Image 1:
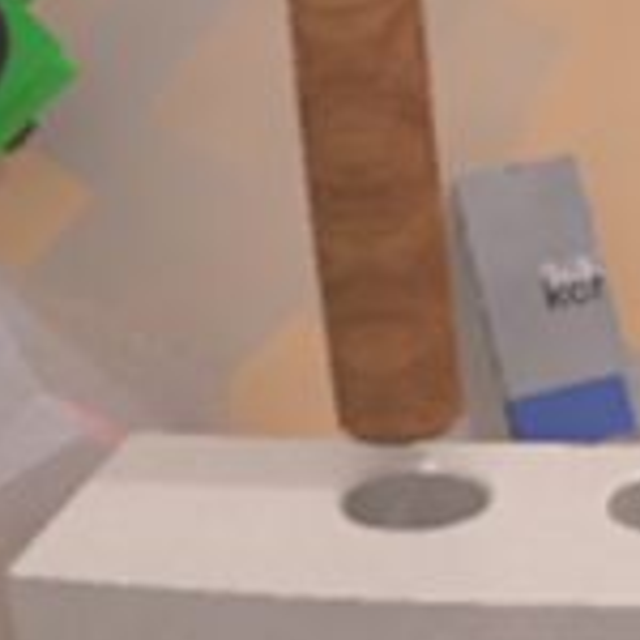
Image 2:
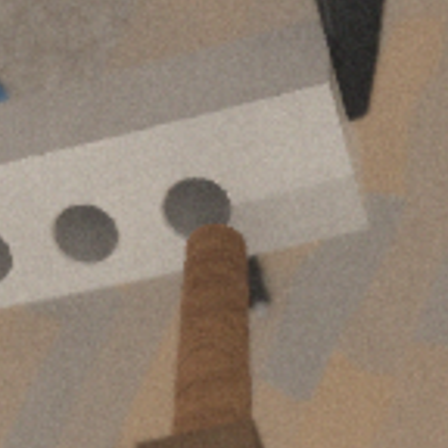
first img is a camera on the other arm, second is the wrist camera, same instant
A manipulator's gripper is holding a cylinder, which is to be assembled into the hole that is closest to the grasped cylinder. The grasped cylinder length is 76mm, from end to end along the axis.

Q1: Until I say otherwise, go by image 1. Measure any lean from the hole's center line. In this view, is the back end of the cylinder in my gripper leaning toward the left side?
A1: Yes
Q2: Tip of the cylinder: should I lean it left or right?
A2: Left.
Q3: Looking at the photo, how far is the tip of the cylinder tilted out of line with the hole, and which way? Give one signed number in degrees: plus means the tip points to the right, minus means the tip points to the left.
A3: 4°
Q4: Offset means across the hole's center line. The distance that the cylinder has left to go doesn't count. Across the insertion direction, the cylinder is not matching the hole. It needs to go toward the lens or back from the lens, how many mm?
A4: Toward the lens, 5.0 mm.
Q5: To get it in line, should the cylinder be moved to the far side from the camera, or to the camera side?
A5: To the camera side, 5.0 mm.
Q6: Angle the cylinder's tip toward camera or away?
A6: away
